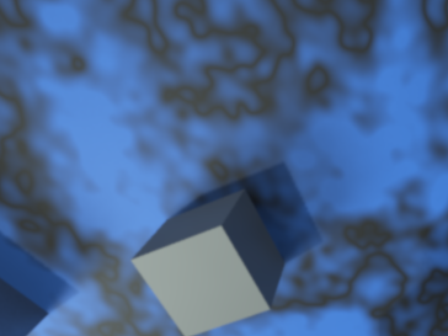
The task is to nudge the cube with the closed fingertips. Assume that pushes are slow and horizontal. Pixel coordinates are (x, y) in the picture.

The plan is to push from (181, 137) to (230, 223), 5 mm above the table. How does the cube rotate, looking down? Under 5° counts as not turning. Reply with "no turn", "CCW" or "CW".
CW
